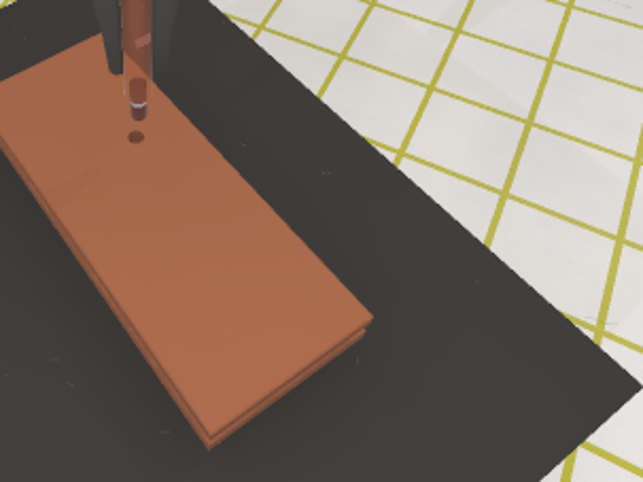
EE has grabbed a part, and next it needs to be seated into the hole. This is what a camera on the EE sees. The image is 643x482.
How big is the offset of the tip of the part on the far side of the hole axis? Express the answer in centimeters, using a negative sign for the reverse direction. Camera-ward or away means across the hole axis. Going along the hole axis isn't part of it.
-0.26
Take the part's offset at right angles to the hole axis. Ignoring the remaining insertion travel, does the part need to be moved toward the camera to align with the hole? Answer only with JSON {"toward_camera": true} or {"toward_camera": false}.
{"toward_camera": false}
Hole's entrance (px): (135, 137)
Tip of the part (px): (138, 115)
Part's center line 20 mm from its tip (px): (137, 48)
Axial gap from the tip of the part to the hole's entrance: 1.11 cm
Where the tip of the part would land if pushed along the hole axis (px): (140, 146)
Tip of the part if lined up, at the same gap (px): (133, 105)
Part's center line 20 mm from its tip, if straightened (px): (134, 48)
